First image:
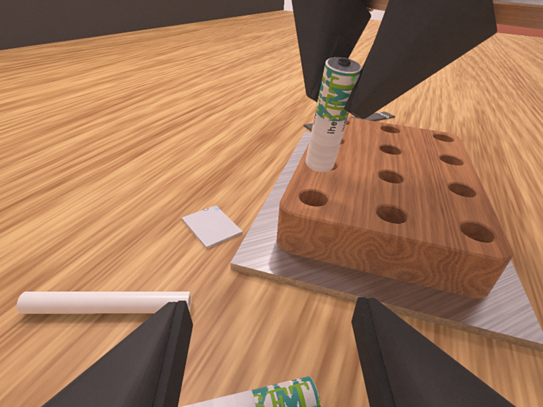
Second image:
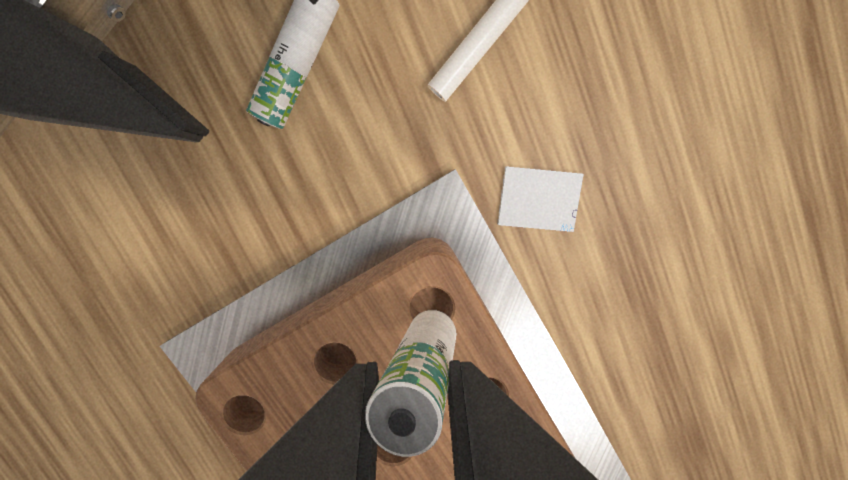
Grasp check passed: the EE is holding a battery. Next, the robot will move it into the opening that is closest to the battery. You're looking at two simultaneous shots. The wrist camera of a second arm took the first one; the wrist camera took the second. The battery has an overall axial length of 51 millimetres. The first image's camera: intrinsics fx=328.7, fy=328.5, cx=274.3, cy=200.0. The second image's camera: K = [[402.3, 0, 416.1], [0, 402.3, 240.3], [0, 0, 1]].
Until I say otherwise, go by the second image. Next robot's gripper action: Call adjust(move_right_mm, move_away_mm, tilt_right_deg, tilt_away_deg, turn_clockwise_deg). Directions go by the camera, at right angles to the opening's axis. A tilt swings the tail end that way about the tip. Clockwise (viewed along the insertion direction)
adjust(0.6, 0.5, 9, 7, 0)
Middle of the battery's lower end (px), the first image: [319, 163]
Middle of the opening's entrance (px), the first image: [313, 197]
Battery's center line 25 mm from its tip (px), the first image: [330, 119]
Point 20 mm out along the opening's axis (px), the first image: [318, 164]
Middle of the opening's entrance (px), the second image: [431, 308]
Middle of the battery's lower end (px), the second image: [432, 332]
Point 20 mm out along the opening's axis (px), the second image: [434, 332]
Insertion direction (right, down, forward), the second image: [-0.02, -0.20, 0.98]
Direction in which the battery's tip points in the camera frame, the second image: [0.15, -0.09, 0.98]
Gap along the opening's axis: 21.0 mm
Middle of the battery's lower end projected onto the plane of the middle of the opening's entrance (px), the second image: [429, 307]
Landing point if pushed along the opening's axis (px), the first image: [314, 198]
